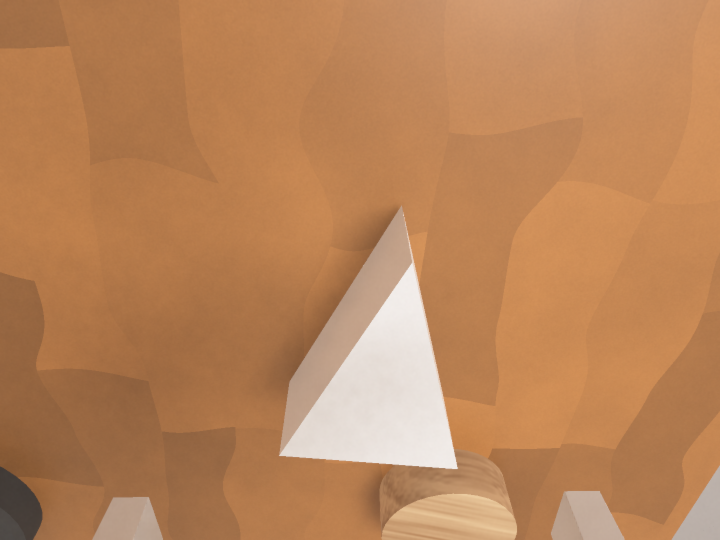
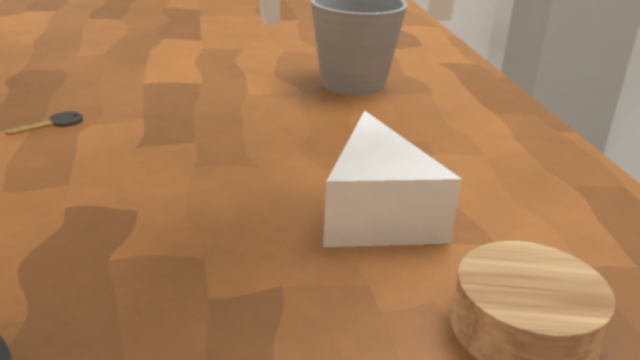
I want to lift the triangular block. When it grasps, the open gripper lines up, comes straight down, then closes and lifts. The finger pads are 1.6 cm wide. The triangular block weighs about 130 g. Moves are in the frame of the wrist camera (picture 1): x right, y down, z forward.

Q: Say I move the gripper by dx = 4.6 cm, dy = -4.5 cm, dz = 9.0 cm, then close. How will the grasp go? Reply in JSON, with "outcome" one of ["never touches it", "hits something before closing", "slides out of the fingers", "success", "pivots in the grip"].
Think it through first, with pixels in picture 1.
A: Open fingertips: [358, 299] and [588, 297]
Their height above the table: 1.0 cm
Way in: a finger hits the triangular block at [337, 370].
Answer: {"outcome": "hits something before closing"}

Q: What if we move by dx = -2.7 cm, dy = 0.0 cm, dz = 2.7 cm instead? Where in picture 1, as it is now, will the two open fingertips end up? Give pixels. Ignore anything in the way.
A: [96, 473] and [425, 469]

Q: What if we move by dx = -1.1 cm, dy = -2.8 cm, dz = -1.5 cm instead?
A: [73, 411] and [529, 405]
